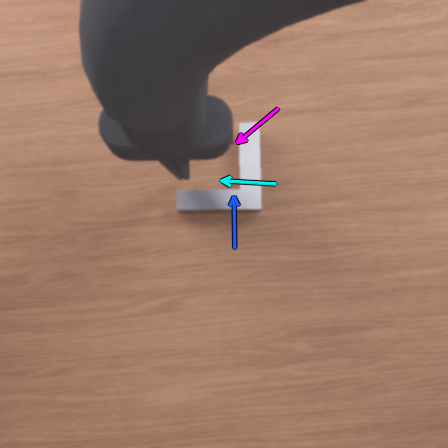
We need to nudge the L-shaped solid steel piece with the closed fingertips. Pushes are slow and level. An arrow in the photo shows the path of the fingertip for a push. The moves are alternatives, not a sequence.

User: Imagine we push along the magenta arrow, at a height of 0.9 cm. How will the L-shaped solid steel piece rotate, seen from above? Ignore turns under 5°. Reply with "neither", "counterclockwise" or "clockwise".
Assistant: counterclockwise

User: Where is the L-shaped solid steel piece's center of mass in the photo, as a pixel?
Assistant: [233, 181]

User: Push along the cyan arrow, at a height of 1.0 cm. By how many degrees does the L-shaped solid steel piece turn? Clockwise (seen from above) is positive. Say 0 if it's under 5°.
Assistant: 0
